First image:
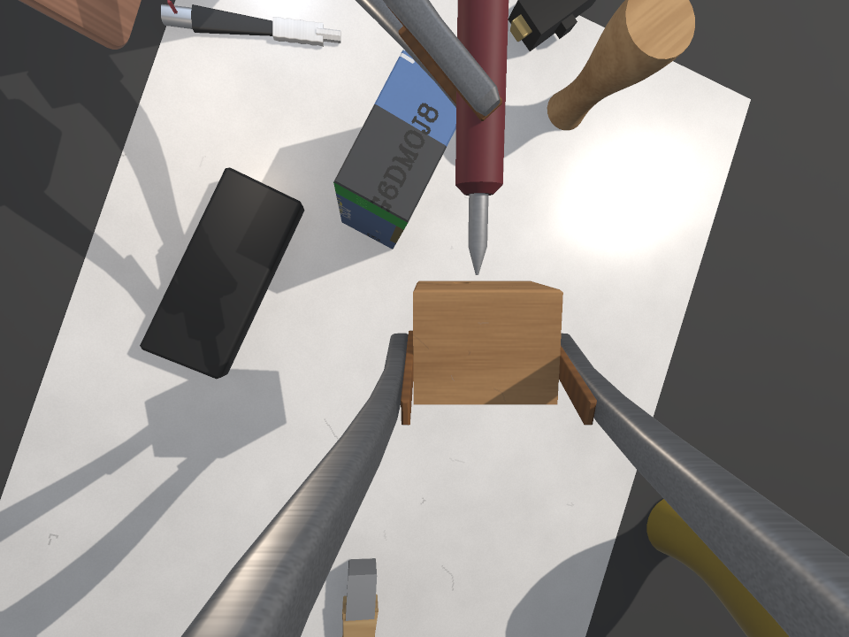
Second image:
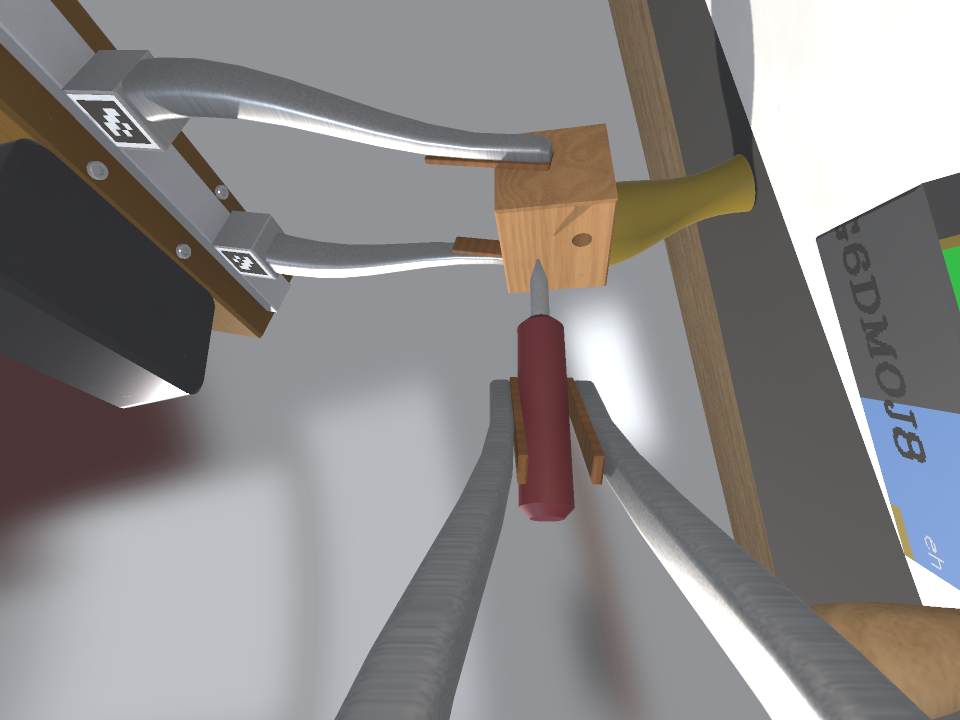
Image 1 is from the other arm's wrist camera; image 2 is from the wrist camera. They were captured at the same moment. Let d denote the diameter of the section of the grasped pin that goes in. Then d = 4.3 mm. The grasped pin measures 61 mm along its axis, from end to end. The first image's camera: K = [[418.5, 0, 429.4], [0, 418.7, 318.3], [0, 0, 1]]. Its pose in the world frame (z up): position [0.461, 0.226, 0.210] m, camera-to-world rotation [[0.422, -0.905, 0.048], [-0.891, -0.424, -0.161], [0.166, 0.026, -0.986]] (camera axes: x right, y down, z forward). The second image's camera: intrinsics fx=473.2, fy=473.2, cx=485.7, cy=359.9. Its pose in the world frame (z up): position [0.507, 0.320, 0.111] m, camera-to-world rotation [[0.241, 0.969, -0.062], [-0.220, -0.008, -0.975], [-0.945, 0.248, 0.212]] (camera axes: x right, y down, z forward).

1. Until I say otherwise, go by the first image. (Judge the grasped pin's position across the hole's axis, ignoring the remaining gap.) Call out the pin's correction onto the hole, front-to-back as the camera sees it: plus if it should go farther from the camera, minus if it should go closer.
+10.4 mm
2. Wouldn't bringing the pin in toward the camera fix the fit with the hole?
No
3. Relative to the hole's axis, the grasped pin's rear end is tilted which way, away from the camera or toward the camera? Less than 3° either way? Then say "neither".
neither
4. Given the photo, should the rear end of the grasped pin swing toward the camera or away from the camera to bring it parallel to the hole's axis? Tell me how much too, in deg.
away, 1°
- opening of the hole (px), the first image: (461, 282)
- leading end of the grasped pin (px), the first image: (477, 275)
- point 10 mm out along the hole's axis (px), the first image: (462, 242)
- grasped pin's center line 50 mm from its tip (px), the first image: (482, 33)
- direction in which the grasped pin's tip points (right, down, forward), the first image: [0.00, 0.98, 0.17]
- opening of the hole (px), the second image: (582, 240)
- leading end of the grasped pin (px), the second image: (538, 259)
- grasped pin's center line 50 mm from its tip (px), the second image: (544, 462)
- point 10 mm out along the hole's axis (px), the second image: (585, 273)
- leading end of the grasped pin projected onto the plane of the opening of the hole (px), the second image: (537, 251)
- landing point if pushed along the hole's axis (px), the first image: (476, 286)
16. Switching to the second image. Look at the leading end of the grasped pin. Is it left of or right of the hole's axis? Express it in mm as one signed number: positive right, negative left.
-10.8
